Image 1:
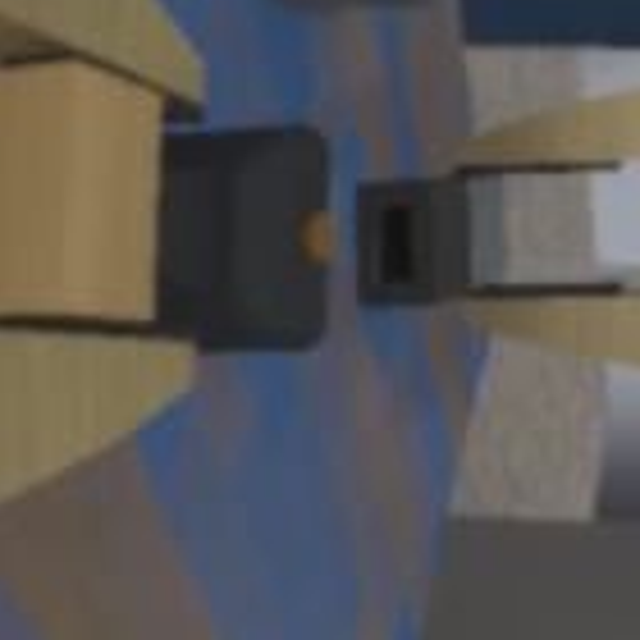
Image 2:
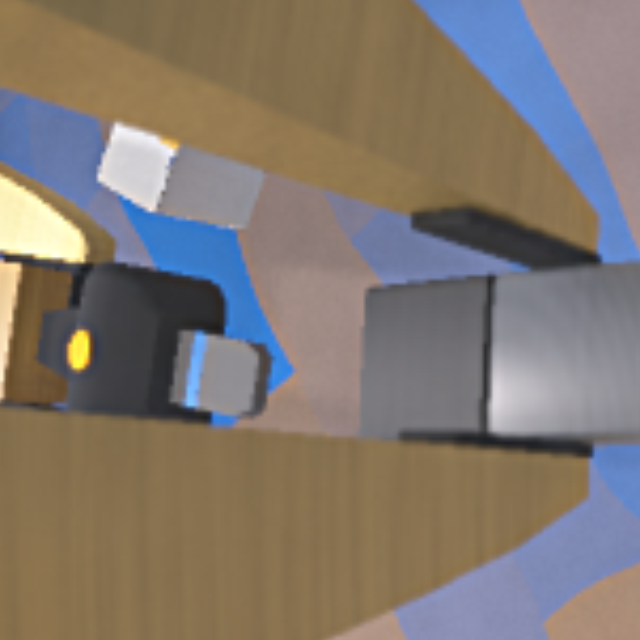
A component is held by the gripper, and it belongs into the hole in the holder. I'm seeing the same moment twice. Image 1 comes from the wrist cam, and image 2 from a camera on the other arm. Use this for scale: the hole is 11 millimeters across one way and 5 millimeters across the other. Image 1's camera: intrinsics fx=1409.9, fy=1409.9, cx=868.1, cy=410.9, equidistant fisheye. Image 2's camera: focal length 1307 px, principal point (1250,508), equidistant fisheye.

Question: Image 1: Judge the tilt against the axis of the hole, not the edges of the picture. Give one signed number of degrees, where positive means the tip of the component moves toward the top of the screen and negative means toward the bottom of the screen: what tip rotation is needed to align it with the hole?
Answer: 10
